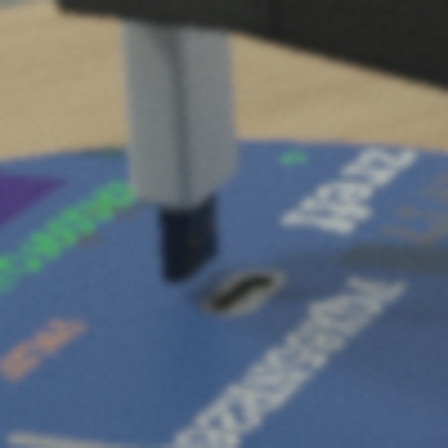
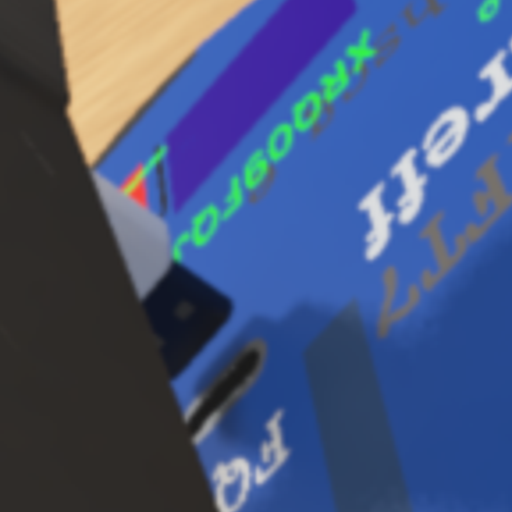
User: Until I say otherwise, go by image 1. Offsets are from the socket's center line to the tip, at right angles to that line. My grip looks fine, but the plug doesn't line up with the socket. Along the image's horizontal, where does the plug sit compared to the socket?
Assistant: To the left of it.

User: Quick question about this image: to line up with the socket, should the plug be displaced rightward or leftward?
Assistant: It should be displaced rightward.

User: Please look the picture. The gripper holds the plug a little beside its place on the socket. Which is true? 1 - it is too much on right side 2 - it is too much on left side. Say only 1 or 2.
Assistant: 2

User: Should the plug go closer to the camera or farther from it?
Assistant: Closer
